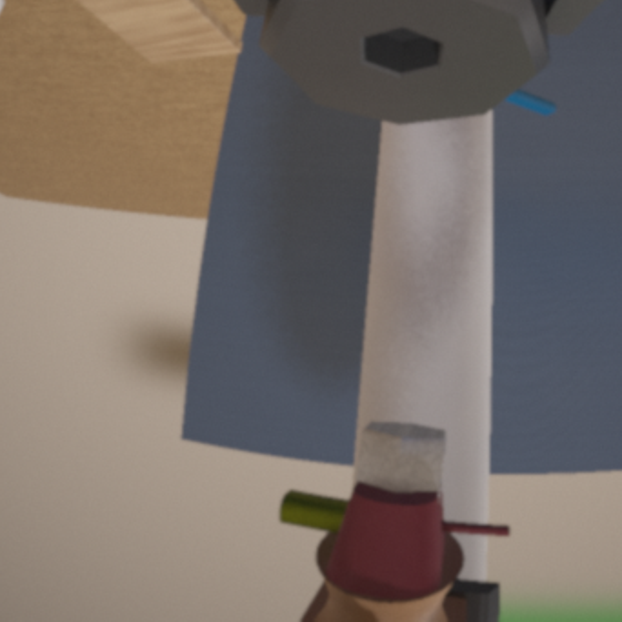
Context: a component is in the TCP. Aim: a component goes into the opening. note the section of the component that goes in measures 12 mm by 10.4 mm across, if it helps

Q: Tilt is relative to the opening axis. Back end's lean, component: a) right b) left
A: b
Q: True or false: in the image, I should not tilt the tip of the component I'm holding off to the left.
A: False
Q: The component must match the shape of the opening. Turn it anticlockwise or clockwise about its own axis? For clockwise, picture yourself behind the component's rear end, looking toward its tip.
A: clockwise
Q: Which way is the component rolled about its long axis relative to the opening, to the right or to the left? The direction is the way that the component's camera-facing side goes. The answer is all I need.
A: left
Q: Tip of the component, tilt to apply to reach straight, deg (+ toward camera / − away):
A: -9°
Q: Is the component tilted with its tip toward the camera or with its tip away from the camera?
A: It's tilted 9° with its tip toward the camera.
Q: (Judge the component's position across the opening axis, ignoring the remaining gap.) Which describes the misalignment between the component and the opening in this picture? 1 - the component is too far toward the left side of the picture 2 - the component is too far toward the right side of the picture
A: 2
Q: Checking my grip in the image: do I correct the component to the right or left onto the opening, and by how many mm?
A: Left, 3 mm
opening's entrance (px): (401, 53)
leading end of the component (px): (406, 429)
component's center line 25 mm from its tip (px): (386, 598)
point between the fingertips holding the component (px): (386, 617)
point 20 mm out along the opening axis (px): (394, 170)
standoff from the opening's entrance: 56 mm
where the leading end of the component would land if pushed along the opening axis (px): (422, 53)
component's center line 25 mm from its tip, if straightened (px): (398, 609)
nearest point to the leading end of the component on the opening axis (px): (379, 428)
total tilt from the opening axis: 9 degrees
